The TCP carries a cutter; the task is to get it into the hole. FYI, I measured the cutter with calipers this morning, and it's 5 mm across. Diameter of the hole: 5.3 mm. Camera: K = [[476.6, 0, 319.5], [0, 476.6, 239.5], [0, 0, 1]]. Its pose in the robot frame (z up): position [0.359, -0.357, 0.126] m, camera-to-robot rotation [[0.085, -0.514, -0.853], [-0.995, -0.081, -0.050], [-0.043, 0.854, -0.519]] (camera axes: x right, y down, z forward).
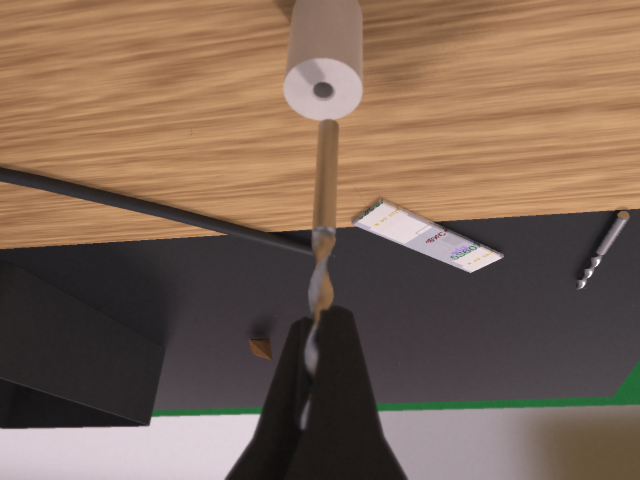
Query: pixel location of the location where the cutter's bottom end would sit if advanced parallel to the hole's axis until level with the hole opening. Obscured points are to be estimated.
(330, 97)

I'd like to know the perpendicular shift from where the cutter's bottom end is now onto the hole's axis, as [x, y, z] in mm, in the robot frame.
[1.5, 2.0, 0.0]

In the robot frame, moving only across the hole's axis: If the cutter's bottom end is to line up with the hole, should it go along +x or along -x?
+x

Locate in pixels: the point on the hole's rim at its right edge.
(333, 92)

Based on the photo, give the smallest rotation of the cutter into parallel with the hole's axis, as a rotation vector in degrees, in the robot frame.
[0, 0, 0]

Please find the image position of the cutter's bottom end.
(328, 124)

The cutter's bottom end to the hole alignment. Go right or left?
left

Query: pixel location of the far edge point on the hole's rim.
(322, 99)

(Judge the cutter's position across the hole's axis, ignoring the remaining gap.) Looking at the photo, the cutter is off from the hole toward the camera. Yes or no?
No

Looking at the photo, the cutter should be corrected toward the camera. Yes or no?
Yes

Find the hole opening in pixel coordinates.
(322, 91)

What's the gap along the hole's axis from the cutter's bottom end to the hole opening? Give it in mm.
9.9 mm

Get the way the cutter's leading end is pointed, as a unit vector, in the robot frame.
[0.00, 0.00, -1.00]
